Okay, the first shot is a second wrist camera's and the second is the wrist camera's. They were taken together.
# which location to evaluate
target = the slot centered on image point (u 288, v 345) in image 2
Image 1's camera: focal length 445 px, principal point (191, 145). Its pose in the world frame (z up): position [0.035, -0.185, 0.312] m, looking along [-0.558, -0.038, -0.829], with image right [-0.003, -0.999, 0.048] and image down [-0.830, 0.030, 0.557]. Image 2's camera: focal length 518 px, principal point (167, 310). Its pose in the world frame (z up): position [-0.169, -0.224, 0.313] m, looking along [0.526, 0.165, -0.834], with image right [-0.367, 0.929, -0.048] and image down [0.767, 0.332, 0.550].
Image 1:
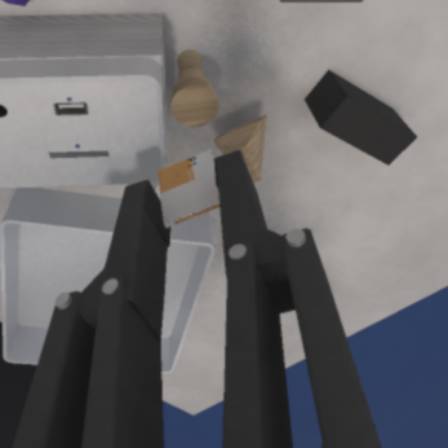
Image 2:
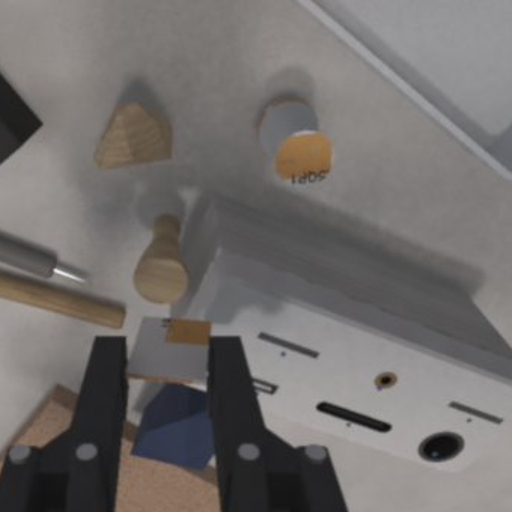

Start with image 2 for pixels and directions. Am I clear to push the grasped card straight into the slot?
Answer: Not yet. Tilt the grasped card's tail end 4.6° to the right and 2.2° further from the camera, pivoting on its leading end. Turn it 21.6° clockwise, as seen from its tail end. Move the grasped card 38.8 mm to the right and 22.0 mm further from the camera. Then guide it straight in.
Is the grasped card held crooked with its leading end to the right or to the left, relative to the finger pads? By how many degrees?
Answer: Right, 7.6°
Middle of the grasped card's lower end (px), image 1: (185, 161)
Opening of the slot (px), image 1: (79, 154)
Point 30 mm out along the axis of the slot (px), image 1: (66, 201)
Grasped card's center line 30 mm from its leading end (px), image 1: (195, 210)
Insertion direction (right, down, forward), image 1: [-0.05, -0.56, 0.83]
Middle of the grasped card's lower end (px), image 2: (177, 320)
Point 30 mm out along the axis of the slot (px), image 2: (302, 401)
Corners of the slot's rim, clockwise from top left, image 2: (260, 331), (320, 353), (316, 359), (256, 337)
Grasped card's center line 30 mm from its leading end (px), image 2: (165, 375)
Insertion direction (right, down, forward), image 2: [0.05, -0.55, 0.83]
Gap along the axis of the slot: 8.6 mm
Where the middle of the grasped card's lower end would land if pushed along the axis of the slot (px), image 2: (178, 307)
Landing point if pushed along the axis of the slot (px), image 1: (184, 149)
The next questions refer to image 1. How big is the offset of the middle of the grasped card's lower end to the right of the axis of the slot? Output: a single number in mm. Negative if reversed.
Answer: 43.8
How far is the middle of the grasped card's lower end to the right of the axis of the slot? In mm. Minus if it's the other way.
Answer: 43.8
